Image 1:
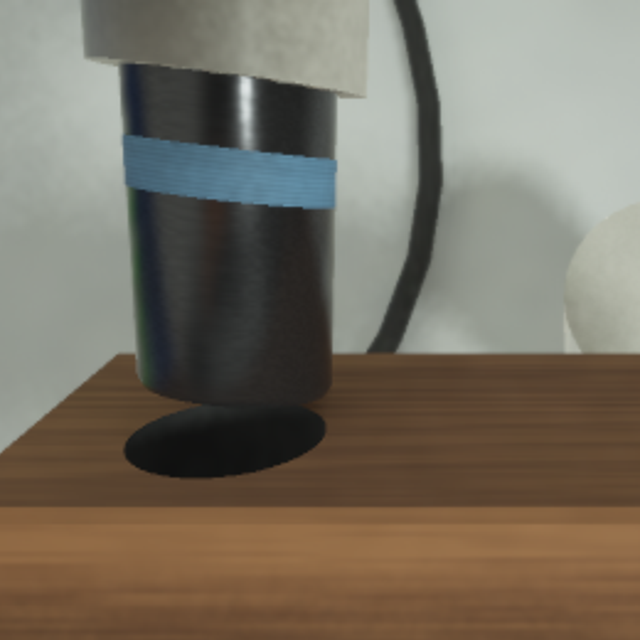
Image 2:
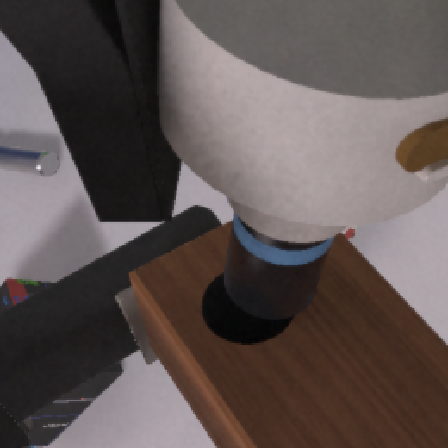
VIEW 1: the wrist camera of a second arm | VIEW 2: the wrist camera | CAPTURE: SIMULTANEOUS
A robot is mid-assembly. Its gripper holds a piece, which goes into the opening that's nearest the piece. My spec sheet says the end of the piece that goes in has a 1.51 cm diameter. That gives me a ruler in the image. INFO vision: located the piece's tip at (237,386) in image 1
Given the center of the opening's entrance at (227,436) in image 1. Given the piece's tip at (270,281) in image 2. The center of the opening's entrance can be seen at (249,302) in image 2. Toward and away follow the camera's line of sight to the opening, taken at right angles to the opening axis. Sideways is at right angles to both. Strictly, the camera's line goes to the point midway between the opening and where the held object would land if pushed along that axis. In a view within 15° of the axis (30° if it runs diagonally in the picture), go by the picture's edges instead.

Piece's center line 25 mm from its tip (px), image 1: (230,41)
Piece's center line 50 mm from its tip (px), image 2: (331,31)
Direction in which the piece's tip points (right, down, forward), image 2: [-0.19, 0.67, 0.72]
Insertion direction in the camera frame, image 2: [0.00, 0.68, 0.73]
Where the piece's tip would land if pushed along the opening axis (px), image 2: (270,291)
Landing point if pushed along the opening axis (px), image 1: (243,417)
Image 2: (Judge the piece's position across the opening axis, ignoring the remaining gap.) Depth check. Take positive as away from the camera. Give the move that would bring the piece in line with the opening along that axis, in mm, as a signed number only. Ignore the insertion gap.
-1.7
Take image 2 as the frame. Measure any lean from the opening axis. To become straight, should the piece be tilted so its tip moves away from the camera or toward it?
It should be tilted so its tip moves toward the camera.
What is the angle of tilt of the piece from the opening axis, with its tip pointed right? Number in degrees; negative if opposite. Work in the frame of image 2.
-11
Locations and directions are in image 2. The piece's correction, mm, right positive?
-3.6 mm
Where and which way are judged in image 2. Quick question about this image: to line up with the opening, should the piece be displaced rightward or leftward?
It should be displaced leftward.
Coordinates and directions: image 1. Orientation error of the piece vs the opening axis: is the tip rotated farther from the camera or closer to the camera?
Closer
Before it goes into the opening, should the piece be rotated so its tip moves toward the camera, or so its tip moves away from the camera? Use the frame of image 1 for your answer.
It should be rotated so its tip moves away from the camera.
